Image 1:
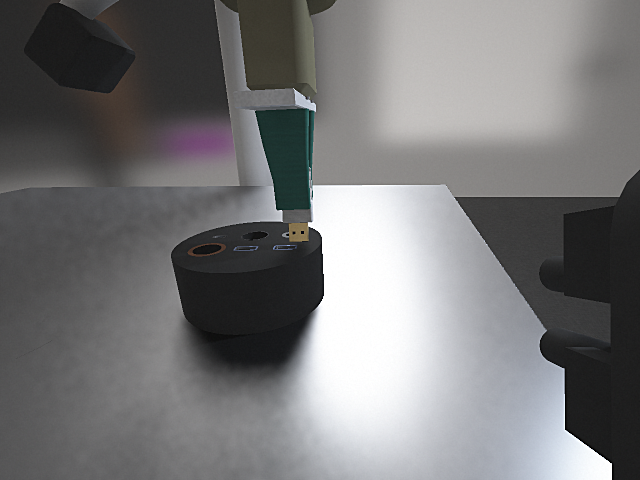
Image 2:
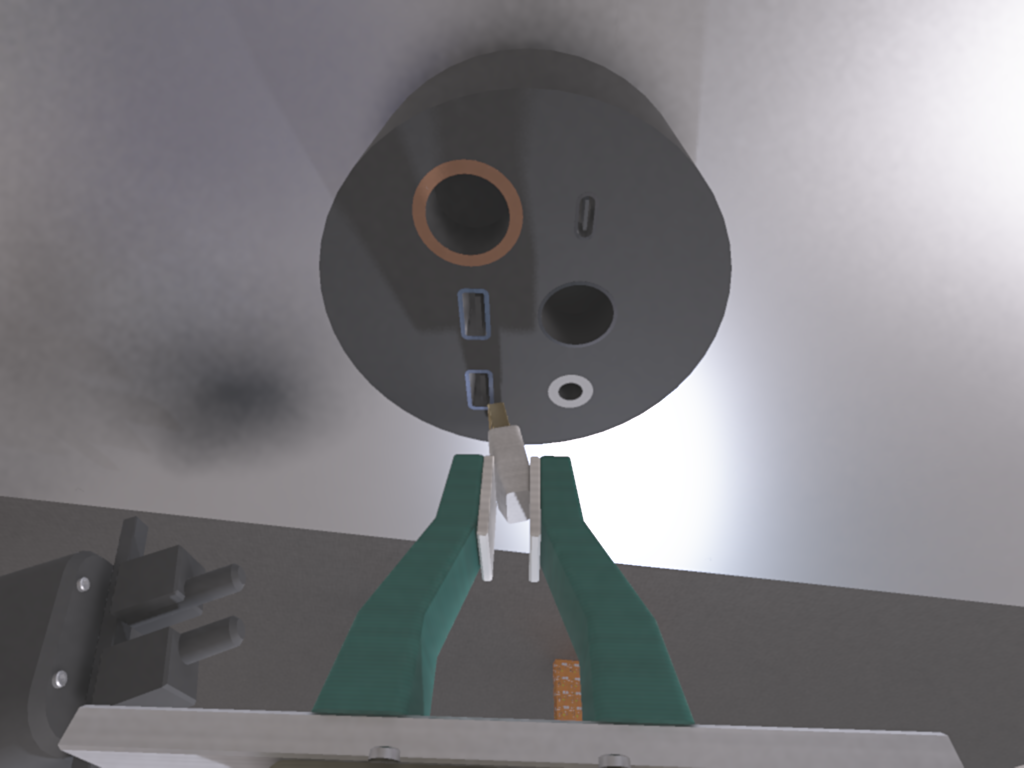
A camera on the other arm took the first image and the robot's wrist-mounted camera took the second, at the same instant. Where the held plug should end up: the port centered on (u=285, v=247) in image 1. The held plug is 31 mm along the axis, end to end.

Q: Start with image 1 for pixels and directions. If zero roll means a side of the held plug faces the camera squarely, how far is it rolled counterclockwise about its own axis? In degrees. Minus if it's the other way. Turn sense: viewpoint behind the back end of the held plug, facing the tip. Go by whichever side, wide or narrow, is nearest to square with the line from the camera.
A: -7
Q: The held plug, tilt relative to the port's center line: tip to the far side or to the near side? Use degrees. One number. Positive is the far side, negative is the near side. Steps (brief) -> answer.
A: If it were straight, the held plug would be seen about 71° from end-on
It's seen about 84° from end-on
Its back end leans 84 - 71 = 13° to the far side, so its tip points to the near side
=> -13
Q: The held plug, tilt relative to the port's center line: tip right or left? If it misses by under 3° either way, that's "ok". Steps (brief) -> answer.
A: Tip at (299, 241)
10 mm back along its center line: (298, 225)
If it were straight, that would be at (298, 226)
The difference has a component of 0.6 px right
At about 1.59 px/mm, that's 0.6 / 1.59 = 0.4 mm
Its back end leans asin(0.4 / 10) = 2° that way, so its tip points left
=> ok
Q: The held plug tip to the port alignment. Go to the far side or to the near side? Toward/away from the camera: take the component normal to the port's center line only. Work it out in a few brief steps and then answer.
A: Image 1: tip at (299, 241), port at (285, 247)
Image 2: tip at (496, 417), port at (479, 390)
Let g be the gap along the axis, d the offset away from image 1's camera, and s the offset to the right in image 1
s ≈ 9.1 mm
In image 1 it looks 3.1 mm out along the axis: 0.94 g + 0.35 d - 0.01 s = 3.1
In image 2 it looks 5.5 mm across the axis (right is positive): 0.96 d + 0.29 s = 5.5
Solving: g = 2.3 mm, d = 3.0 mm
=> near side
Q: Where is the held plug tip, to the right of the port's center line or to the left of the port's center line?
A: right
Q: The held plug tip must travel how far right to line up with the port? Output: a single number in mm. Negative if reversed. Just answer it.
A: -9.1
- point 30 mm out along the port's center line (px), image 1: (280, 200)
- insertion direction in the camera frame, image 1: [0.04, 0.93, 0.36]
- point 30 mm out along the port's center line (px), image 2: (469, 477)
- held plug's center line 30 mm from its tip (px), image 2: (517, 505)
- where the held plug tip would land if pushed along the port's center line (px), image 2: (496, 412)
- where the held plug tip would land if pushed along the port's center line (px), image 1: (299, 244)
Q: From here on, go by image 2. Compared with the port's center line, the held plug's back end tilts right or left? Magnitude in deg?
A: right, 13°
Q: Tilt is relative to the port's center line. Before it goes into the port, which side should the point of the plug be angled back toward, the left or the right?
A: It should be angled back toward the right.
